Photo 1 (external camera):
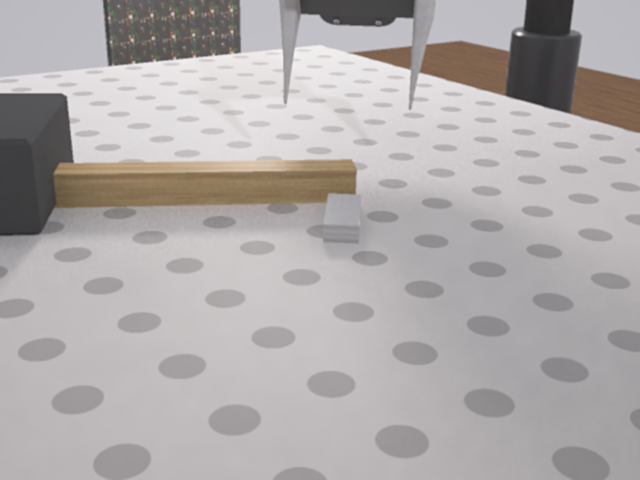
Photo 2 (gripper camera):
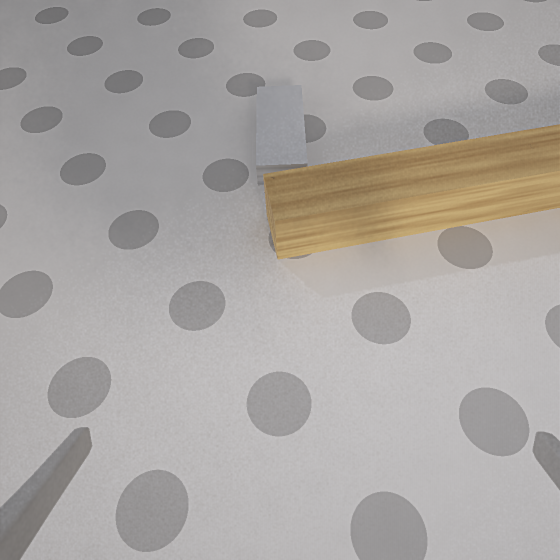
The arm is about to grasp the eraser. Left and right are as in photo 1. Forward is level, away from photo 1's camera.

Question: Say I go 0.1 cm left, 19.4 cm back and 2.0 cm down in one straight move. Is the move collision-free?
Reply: Yes
